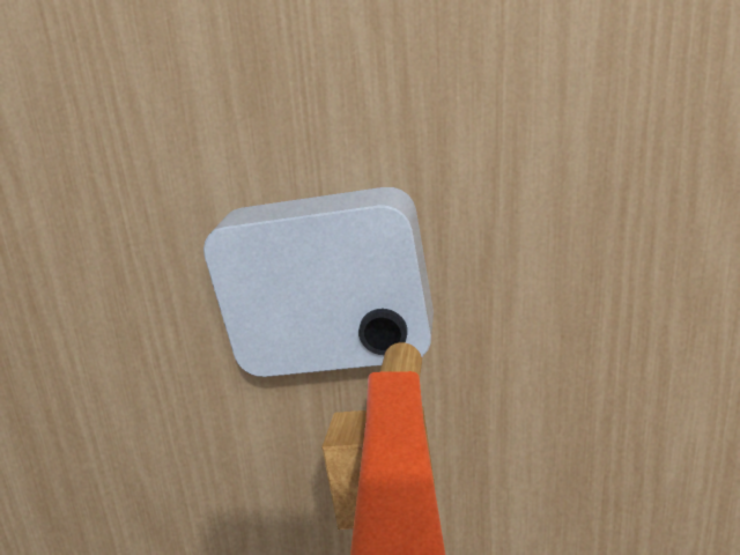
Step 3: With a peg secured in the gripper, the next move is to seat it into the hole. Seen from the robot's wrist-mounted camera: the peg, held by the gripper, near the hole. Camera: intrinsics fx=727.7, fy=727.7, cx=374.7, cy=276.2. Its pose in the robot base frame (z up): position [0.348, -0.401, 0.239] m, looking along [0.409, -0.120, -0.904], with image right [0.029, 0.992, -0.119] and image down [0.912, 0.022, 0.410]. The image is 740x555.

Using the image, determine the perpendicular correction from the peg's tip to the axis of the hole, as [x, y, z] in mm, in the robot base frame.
[0.6, -8.4, 0.0]
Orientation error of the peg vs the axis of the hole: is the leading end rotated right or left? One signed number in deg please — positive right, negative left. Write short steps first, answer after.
Leading end at (402, 360)
10 mm back along its center line: (400, 374)
If it were straight, that would be at (400, 377)
The difference has a component of 0.7 px left
At about 3.31 px/mm, that's 0.7 / 3.31 = 0.2 mm
Its back end leans asin(0.2 / 10) = 1° that way, so its leading end points right
Final answer: 1
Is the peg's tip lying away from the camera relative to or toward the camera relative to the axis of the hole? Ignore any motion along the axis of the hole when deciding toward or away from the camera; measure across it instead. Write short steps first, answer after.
Leading end at (402, 360), hole at (382, 334)
Gap along the axis ≈ 17.8 mm
Pushed straight in, it lands at (407, 333)
Its miss has a component of 5.6 px toward the camera
Scale that way ≈ 2.59 px/mm
Offset = 5.6 / 2.59 = 2.2 mm
Final answer: toward
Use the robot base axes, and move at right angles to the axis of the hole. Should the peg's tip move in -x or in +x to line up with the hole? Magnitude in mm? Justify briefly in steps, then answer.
Move right ≈ -8.2 mm, along [0.19, 0.98, 0.00]
Move away from the camera ≈ 2.2 mm, along [0.98, -0.19, 0.00]
x: -8.2 × 0.19 + 2.2 × 0.98 = 0.6 mm
Final answer: 0.6 mm +x
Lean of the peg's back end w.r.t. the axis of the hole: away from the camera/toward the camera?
toward
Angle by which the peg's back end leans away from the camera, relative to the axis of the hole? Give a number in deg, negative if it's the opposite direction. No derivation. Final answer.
-6
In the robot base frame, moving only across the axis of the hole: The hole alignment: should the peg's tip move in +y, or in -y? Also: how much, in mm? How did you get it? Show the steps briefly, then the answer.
Move right ≈ -8.2 mm, along [0.19, 0.98, 0.00]
Move away from the camera ≈ 2.2 mm, along [0.98, -0.19, 0.00]
y: -8.2 × 0.98 + 2.2 × -0.19 = -8.5 mm
Final answer: 8.5 mm -y
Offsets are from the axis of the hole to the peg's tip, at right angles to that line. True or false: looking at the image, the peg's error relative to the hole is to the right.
True
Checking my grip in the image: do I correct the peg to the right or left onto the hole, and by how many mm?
Left, 8.2 mm
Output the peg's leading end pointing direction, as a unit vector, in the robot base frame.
[0.11, 0.00, -0.99]
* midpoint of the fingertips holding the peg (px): (395, 440)
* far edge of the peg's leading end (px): (399, 377)
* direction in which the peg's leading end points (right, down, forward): [0.12, -0.31, 0.94]
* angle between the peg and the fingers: 9°
